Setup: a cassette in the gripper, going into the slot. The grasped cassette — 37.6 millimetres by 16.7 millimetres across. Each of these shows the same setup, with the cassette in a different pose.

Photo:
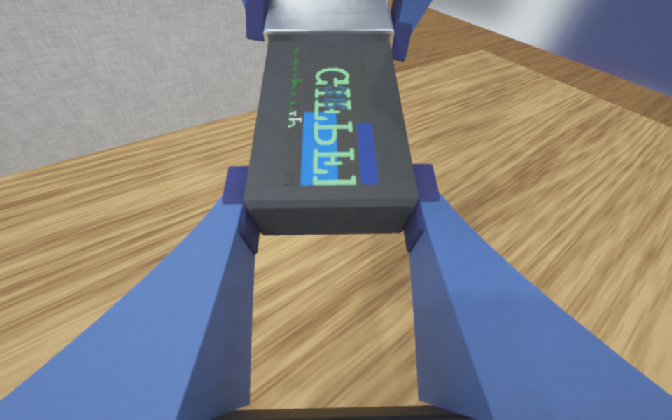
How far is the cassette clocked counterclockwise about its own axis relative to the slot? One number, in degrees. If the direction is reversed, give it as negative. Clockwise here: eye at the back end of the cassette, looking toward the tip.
0.0
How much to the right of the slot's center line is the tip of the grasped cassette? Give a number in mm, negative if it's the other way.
0.0
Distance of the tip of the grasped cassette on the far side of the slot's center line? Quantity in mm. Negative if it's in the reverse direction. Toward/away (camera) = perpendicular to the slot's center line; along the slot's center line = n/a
0.0
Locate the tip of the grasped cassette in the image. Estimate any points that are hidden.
(329, 63)
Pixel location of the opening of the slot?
(329, 60)
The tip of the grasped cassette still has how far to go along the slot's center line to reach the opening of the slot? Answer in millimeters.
1.8 mm

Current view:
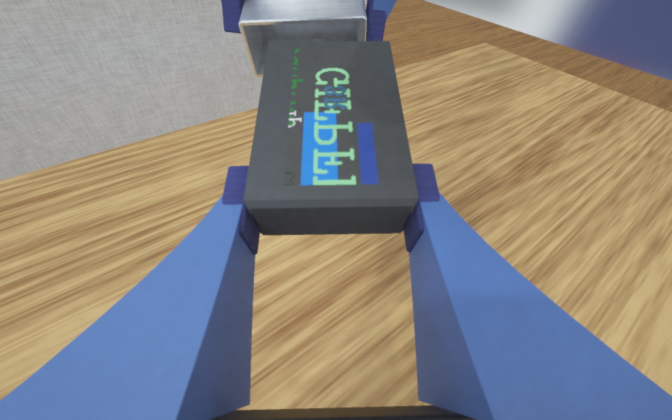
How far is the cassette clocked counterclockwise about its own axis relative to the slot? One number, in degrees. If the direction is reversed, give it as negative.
-1.9
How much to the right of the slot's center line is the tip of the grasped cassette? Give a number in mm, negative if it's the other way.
8.2
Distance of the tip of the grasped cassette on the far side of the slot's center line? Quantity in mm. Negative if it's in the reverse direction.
0.2
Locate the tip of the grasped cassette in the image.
(329, 63)
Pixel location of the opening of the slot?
(305, 50)
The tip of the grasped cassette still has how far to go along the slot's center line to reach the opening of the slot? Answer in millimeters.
6.5 mm

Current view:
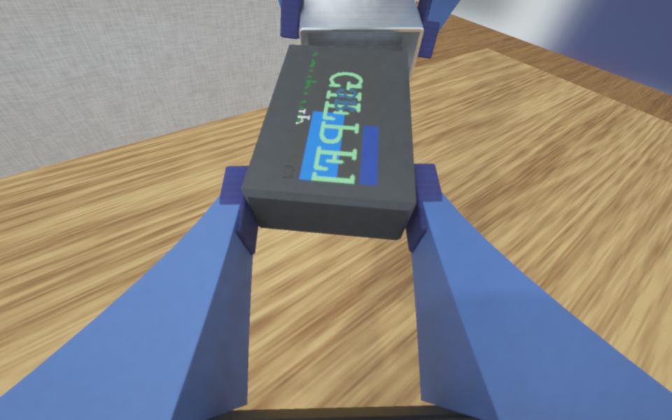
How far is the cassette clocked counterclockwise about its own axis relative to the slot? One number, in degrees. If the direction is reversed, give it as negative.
0.0
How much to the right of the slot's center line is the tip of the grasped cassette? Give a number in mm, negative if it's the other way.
-4.6
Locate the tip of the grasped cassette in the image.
(347, 70)
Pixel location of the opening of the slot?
(359, 57)
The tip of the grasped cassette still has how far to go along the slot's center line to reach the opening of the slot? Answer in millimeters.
6.7 mm
